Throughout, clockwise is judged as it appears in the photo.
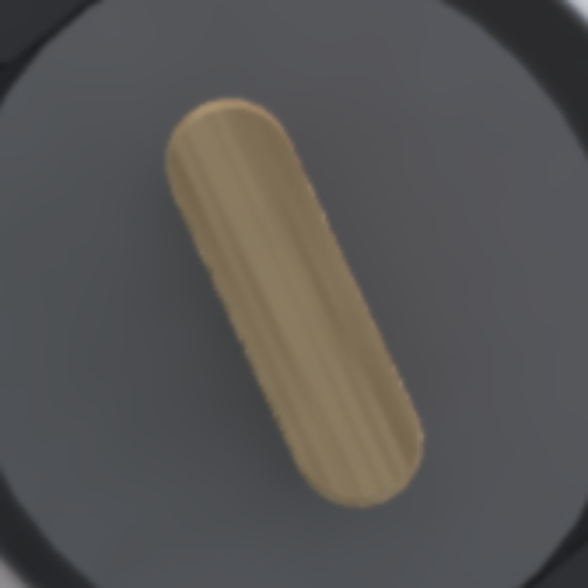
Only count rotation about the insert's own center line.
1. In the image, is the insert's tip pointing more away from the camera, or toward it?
Toward
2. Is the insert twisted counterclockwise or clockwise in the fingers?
Clockwise
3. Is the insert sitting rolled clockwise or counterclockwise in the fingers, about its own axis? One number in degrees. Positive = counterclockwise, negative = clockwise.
-14.6
